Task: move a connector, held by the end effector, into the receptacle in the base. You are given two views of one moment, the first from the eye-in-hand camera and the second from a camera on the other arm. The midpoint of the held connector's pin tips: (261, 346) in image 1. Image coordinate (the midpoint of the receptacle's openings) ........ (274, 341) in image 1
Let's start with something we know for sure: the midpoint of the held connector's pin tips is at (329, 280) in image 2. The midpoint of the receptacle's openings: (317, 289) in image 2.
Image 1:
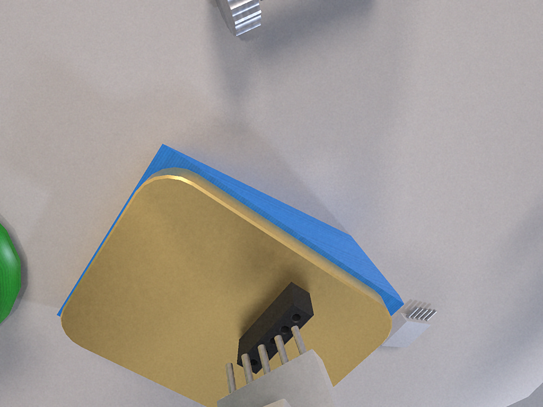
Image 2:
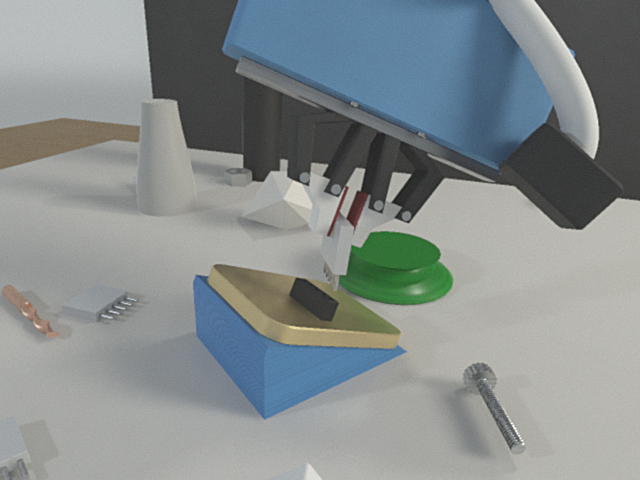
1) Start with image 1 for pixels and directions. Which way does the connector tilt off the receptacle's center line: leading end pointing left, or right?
Left
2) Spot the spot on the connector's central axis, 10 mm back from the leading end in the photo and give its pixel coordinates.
(270, 383)
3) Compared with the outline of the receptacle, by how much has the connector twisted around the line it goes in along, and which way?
Clockwise, 24.0°.
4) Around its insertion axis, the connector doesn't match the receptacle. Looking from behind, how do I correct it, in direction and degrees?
Counter-clockwise by 24.0°
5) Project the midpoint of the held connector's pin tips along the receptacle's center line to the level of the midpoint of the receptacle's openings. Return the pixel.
(261, 331)
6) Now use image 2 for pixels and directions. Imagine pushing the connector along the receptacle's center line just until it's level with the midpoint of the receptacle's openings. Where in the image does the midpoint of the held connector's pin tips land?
(325, 291)
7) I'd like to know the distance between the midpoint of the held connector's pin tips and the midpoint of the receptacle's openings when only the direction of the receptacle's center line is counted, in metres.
0.006 m
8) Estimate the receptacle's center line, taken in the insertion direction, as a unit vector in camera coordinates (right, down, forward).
[-0.36, 0.92, 0.14]
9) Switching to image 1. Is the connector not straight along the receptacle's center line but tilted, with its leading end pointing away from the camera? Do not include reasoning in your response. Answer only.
No
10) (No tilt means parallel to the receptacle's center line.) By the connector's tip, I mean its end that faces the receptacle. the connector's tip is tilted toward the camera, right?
yes
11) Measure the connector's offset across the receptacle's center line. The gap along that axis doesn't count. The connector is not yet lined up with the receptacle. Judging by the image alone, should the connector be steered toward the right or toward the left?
Toward the right
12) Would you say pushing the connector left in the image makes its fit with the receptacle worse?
Yes
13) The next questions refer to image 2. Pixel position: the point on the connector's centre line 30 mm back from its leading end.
(339, 222)
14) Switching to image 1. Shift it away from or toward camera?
Away
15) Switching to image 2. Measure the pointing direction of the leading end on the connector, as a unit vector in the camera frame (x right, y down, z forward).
[-0.14, 0.94, 0.32]
